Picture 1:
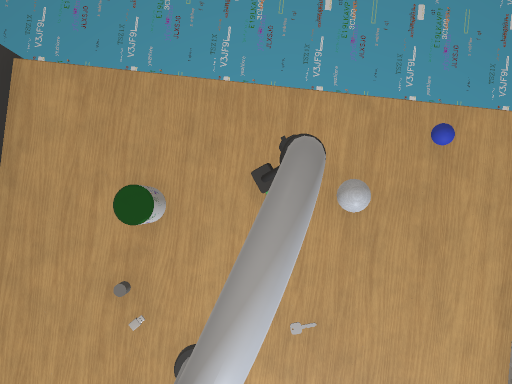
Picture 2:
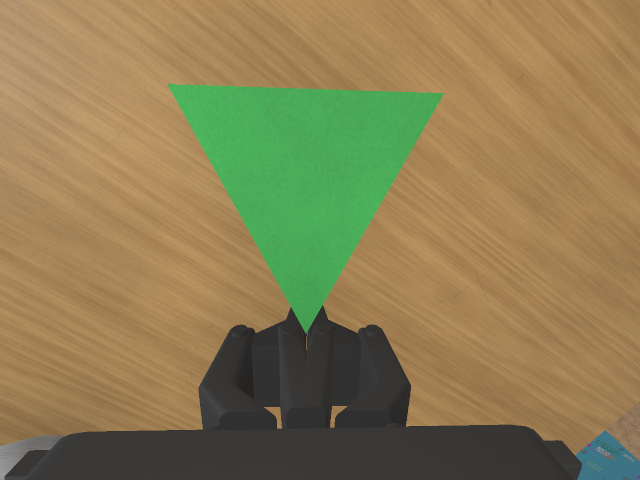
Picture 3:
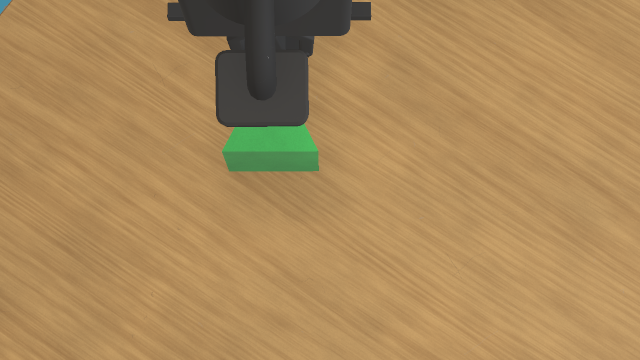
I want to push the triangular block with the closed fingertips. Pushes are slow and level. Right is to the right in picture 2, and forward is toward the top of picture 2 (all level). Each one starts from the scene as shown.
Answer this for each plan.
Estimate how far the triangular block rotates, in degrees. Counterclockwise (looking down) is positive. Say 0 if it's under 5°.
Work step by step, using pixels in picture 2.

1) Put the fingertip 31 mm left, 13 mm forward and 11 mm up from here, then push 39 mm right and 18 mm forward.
Center of mass: [307, 177]
Path: [216, 309] to [327, 259]
Looking along the push, its line passes 27 mm right of the center of mass.
Pushing on the right turns it counterclockwise.
Answer: 51

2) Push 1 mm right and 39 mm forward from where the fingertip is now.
Center of mass: [307, 177]
Path: [307, 324] to [308, 229]
The line of the push goes through the center of mass.
That leaves almost no lever to turn it.
Answer: 0

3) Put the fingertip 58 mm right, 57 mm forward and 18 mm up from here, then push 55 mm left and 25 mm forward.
Center of mass: [307, 177]
Path: [501, 184] to [313, 88]
Looking along the push, its line passes 22 mm right of the center of mass.
Pushing on the right turns it counterclockwise.
Answer: 64
